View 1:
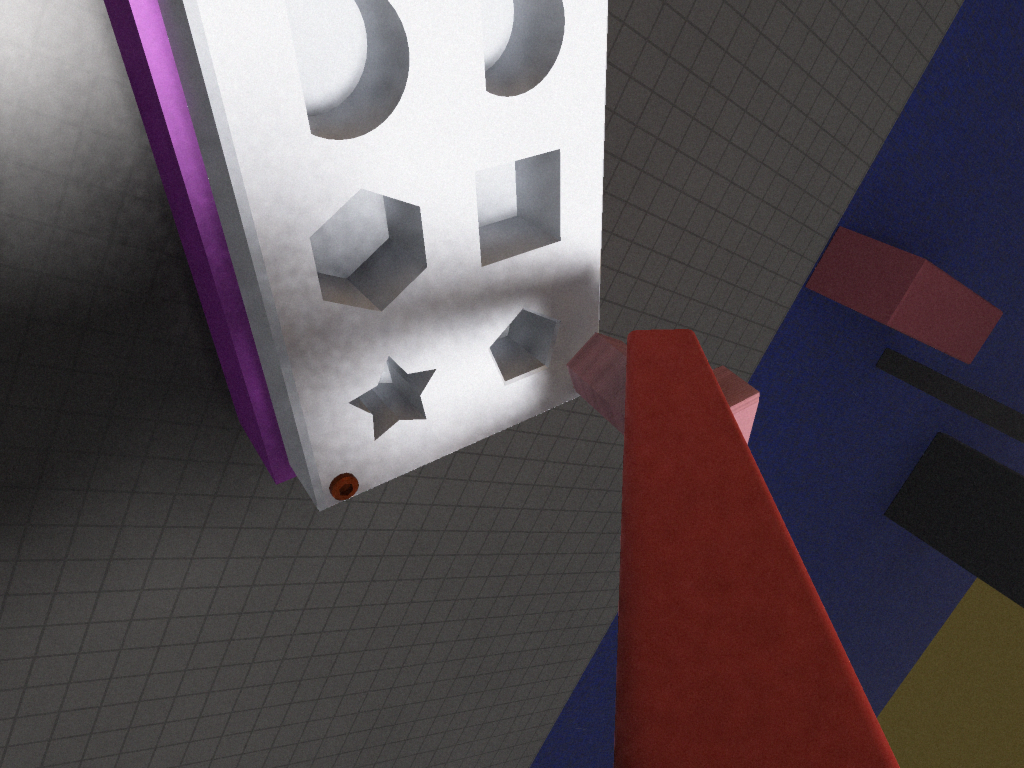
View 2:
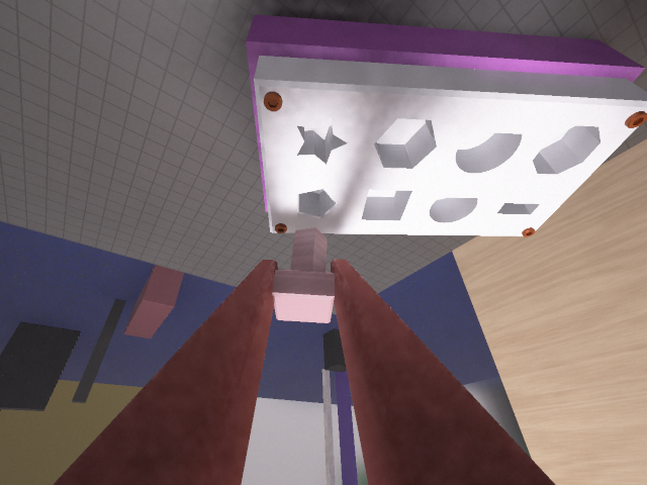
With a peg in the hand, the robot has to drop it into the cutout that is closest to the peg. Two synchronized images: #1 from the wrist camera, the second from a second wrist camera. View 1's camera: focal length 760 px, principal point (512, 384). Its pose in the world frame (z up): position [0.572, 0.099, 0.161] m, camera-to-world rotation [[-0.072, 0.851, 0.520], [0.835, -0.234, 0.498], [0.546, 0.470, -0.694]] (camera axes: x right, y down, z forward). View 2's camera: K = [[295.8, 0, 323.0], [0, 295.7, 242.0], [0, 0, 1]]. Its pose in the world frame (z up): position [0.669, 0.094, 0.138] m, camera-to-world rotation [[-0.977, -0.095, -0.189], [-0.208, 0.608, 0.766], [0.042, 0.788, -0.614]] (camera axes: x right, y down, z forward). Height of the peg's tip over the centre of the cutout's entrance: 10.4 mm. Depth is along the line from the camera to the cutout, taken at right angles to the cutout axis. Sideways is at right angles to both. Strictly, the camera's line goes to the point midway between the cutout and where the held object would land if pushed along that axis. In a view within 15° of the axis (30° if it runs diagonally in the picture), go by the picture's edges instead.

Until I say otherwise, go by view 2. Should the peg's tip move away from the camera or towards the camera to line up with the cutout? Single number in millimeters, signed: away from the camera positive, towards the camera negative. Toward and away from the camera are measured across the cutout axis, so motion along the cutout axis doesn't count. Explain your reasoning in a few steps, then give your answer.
View 2: tip at (309, 237), cutout at (315, 204)
View 1: tip at (593, 361), cutout at (525, 346)
Let g be the gap along the axis, d the offset away from view 2's camera, and s the offset to the right in view 2
s ≈ -2.8 mm
In view 2 it looks 14.4 mm out along the axis: 0.7 g + 0.71 d + 0.01 s = 14.4
In view 1 it looks -6.4 mm across the axis (down is positive): -0.81 d - 0.59 s = -6.4
Solving: g = 10.5 mm, d = 9.9 mm
So: -9.9

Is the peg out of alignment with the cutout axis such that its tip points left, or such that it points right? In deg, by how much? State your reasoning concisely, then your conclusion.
Tip at (309, 237)
30 mm back along its center line: (304, 299)
If it were straight, that would be at (310, 299)
The difference has a component of 6.9 px left
At about 2.66 px/mm, that's 6.9 / 2.66 = 2.6 mm
Its back end leans asin(2.6 / 30) = 5° that way, so its tip points right
So: 5° right

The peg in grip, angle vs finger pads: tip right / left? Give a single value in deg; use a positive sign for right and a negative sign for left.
+5

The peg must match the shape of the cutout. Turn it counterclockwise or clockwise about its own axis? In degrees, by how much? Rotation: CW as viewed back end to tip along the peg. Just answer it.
1° clockwise

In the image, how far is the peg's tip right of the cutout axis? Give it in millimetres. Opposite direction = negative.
-2.8

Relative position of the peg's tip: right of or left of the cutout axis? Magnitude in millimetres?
2.8 mm left

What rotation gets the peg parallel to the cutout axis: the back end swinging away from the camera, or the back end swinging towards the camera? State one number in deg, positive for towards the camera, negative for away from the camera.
-1

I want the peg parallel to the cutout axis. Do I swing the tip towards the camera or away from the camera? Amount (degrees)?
1° towards
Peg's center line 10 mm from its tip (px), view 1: (623, 387)
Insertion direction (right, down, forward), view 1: [-0.55, -0.47, 0.69]
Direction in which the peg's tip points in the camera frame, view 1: [-0.54, -0.54, 0.64]
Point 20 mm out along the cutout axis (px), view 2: (316, 240)
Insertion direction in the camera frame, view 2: [-0.04, -0.79, 0.61]
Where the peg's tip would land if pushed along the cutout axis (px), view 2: (309, 220)
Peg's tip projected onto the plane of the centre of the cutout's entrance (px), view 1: (564, 340)

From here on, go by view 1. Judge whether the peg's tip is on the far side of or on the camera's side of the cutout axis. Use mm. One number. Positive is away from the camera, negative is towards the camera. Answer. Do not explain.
+8.3

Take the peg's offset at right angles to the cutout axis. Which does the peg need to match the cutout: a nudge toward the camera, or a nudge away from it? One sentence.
It needs a nudge toward the camera.

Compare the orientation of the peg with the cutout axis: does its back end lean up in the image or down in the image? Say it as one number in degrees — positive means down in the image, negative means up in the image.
+4
